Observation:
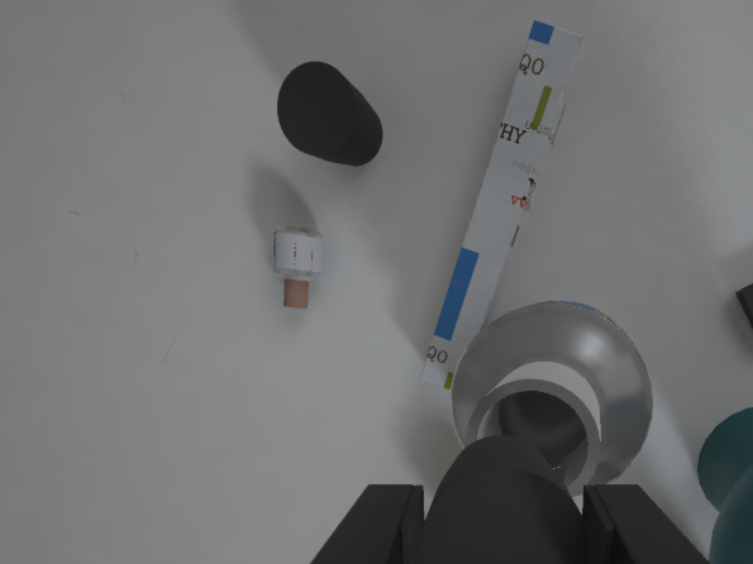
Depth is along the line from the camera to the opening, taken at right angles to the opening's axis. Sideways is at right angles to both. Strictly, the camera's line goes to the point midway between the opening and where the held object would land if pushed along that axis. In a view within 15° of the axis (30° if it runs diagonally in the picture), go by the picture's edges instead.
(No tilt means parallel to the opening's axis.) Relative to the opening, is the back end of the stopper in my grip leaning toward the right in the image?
Yes
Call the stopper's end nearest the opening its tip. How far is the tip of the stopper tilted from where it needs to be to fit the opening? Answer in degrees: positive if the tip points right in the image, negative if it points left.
-10.4°
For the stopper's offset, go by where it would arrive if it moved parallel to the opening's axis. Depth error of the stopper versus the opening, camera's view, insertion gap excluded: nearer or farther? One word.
farther
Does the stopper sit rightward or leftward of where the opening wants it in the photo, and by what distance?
Leftward, 3.1 mm
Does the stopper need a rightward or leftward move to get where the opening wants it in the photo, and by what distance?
Rightward, 3.1 mm
